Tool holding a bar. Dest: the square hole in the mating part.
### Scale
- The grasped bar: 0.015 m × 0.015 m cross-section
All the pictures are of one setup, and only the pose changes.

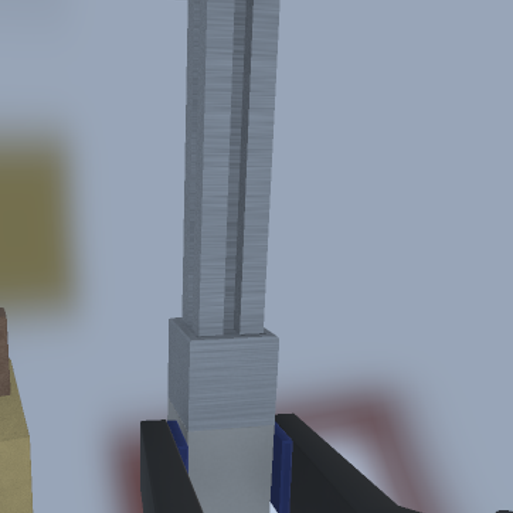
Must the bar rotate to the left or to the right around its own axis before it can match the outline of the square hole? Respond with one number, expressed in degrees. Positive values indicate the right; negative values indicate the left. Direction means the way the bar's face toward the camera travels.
0.0
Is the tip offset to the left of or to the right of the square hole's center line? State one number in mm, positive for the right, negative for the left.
0.0
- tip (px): (220, 325)
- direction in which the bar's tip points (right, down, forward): [0.00, 0.98, 0.21]
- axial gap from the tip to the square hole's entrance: 0.1 mm

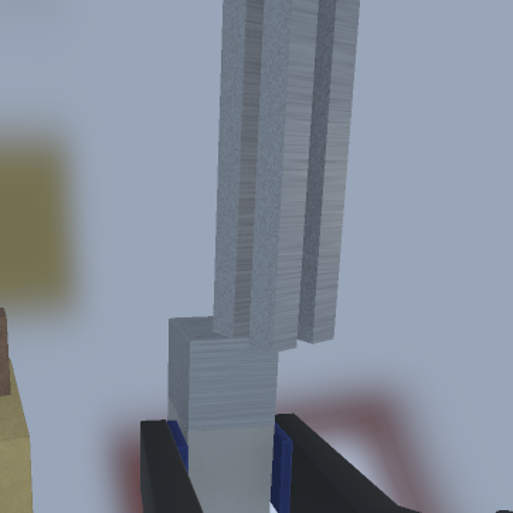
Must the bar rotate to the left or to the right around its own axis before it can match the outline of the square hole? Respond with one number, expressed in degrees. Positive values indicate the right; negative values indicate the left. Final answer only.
-22.6
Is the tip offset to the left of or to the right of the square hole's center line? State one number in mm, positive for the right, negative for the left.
+10.3
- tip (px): (271, 335)
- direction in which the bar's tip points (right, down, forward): [0.00, 0.98, 0.21]
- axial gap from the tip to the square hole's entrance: 6.6 mm

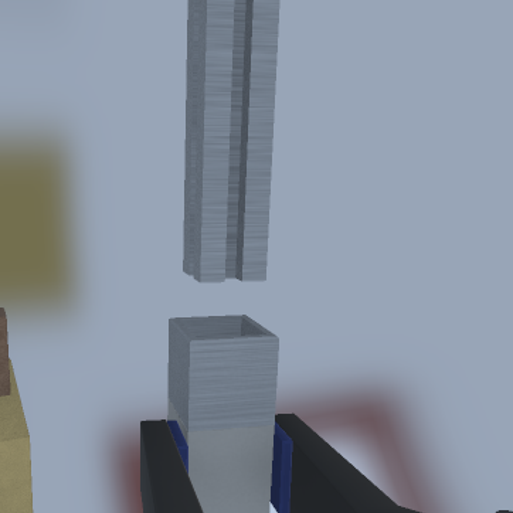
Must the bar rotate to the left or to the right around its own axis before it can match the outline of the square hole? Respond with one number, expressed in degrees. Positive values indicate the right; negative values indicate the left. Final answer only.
0.0
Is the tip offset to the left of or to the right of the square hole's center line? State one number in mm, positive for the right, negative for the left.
0.0
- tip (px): (222, 275)
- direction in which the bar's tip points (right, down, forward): [0.00, 0.98, 0.21]
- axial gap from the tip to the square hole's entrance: 12.1 mm

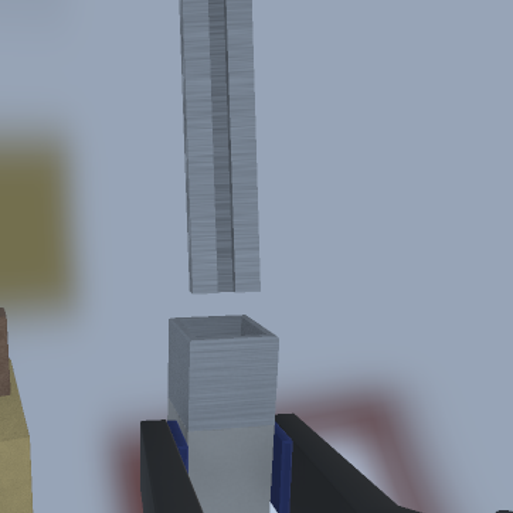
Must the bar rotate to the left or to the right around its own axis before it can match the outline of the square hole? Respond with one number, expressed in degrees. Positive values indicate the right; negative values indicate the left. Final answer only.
+12.0
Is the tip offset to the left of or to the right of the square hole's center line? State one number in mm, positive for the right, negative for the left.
+0.2
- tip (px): (222, 291)
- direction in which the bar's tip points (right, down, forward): [0.04, 1.00, 0.05]
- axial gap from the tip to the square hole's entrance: 8.0 mm

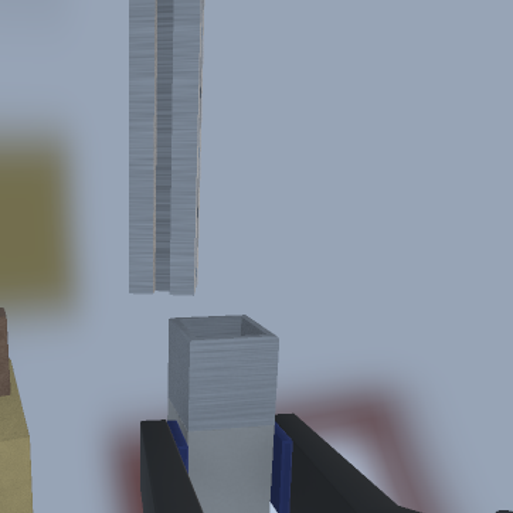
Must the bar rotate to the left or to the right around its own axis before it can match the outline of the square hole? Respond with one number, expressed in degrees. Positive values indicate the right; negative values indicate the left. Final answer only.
+19.1
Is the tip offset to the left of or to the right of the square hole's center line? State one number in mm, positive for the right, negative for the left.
-13.5
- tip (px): (164, 288)
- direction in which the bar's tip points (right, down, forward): [0.00, 0.98, 0.21]
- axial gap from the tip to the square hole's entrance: 7.9 mm

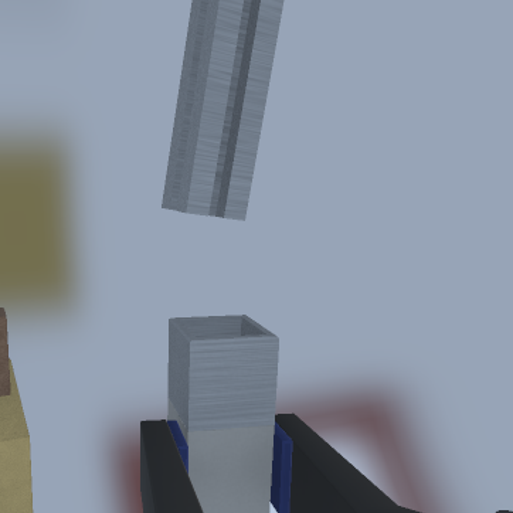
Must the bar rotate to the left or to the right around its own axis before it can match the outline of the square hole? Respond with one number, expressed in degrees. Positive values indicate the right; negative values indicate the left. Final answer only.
-9.3
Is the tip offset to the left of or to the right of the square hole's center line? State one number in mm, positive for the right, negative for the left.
-5.2
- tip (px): (201, 214)
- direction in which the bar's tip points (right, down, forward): [-0.14, 0.97, 0.18]
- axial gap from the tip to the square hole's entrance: 25.8 mm

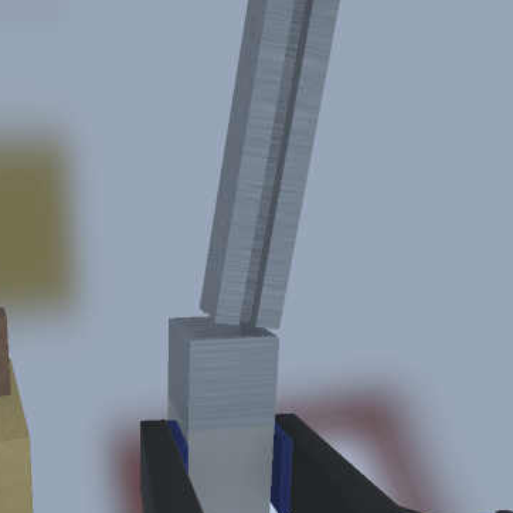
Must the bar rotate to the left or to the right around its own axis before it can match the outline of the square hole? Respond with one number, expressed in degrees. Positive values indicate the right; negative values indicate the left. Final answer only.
+3.1
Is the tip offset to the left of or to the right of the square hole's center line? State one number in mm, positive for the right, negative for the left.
+3.8
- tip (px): (237, 318)
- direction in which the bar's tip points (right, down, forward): [-0.14, 0.98, 0.17]
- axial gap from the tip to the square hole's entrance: 1.8 mm
